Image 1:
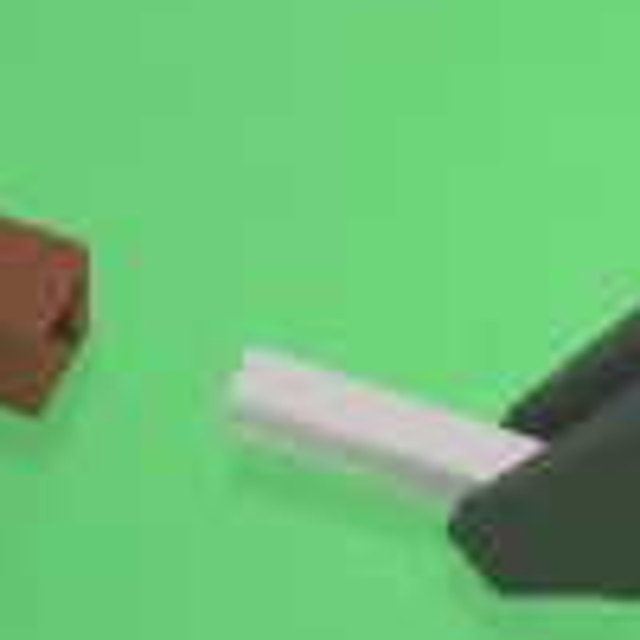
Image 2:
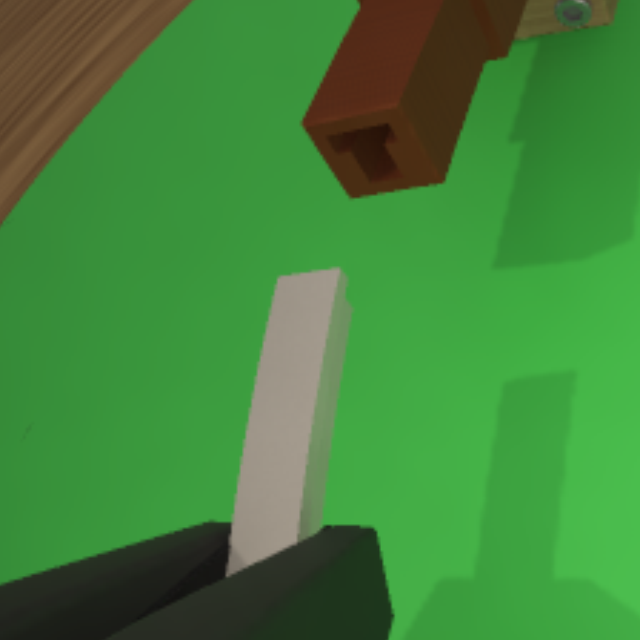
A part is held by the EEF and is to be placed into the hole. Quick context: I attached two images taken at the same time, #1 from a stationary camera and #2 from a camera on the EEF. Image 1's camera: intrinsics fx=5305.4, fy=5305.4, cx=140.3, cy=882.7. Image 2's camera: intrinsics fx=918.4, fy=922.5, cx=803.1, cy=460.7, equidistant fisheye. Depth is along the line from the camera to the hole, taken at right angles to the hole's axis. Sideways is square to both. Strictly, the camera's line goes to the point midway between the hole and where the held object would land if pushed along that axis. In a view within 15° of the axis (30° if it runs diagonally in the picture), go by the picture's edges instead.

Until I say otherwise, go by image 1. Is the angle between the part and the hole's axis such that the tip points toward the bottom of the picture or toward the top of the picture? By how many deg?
1 degree up
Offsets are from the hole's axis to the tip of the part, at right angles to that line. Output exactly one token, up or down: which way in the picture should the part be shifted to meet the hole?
up
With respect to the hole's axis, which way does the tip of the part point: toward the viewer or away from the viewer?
Toward
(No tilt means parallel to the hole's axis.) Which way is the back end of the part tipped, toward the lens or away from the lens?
Away from the lens
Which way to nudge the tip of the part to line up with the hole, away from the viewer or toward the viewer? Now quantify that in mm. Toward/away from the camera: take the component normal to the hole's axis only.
0.3 mm toward
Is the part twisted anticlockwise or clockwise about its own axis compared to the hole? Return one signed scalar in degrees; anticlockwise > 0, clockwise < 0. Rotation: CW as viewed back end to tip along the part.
-5
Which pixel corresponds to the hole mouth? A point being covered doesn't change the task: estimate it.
[65, 332]
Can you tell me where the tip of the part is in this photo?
[234, 395]
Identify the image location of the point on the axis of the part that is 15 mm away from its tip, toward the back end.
[368, 440]
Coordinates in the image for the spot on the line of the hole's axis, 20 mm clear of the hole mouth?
[239, 388]
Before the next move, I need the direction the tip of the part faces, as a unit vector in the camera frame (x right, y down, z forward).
[-0.94, -0.33, 0.13]
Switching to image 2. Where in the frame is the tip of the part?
[324, 290]
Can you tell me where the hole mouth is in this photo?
[371, 155]
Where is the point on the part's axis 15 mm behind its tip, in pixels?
[301, 416]
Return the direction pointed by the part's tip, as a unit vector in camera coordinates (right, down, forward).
[-0.06, -0.93, 0.37]
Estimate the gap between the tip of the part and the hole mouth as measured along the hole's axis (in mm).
19.6
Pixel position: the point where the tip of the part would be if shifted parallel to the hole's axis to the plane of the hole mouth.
[370, 160]
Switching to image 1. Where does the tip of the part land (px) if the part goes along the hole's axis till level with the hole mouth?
[63, 340]
